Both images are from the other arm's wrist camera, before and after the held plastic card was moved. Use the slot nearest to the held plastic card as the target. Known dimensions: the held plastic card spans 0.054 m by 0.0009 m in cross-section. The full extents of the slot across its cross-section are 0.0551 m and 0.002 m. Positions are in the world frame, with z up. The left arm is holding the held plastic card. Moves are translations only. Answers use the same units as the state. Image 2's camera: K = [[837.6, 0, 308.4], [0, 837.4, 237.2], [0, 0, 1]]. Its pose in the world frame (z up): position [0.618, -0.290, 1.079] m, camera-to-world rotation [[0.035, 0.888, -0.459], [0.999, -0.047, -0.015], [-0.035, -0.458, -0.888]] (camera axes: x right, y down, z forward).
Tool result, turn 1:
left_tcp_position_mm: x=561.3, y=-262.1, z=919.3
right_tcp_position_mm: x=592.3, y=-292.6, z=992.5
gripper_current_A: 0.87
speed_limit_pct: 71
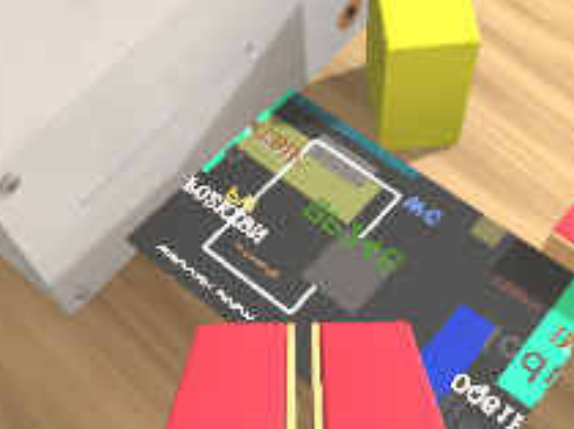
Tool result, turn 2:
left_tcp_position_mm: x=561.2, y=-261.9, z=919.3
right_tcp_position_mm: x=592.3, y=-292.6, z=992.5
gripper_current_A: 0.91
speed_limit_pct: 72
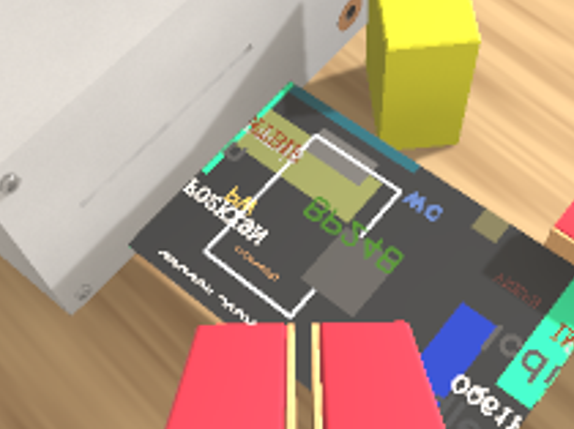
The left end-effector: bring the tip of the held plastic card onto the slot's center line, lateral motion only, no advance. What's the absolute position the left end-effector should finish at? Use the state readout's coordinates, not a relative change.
x=561.4, y=-262.1, z=923.7

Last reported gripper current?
0.91 A
